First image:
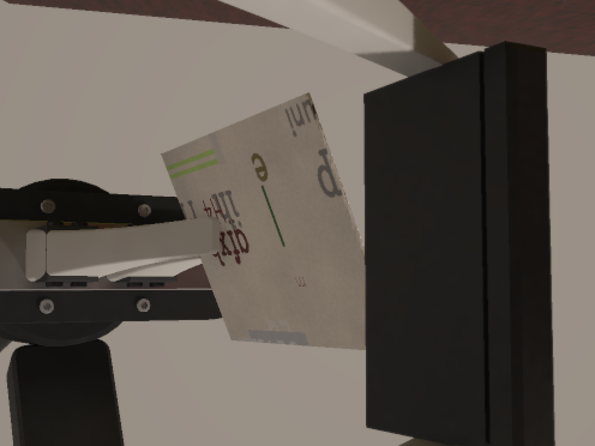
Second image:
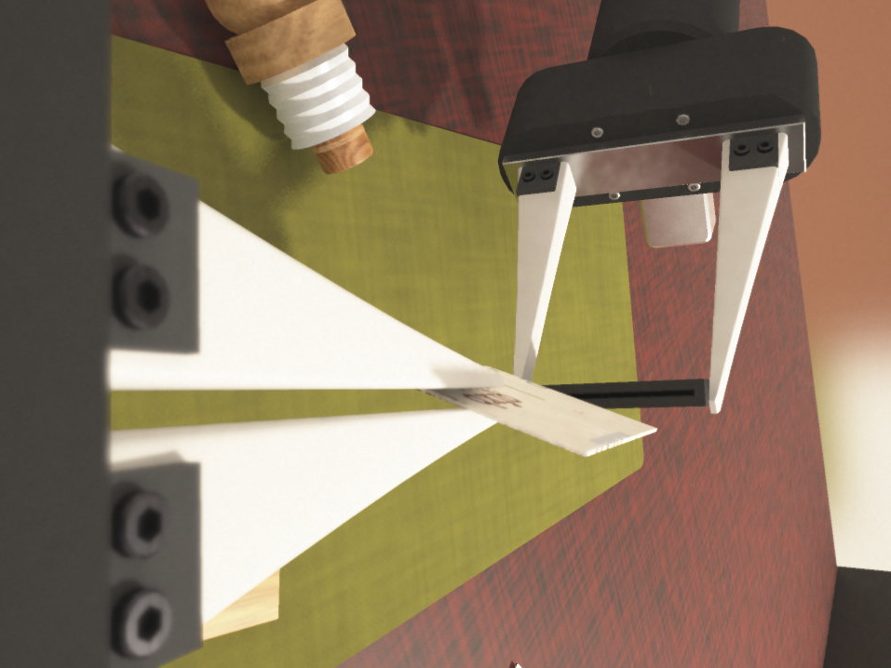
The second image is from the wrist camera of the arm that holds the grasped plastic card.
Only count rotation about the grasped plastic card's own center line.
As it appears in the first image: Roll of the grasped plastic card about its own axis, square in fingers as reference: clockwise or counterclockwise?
Counterclockwise
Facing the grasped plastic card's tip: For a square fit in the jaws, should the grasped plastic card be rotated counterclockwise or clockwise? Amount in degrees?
Clockwise, 22 degrees
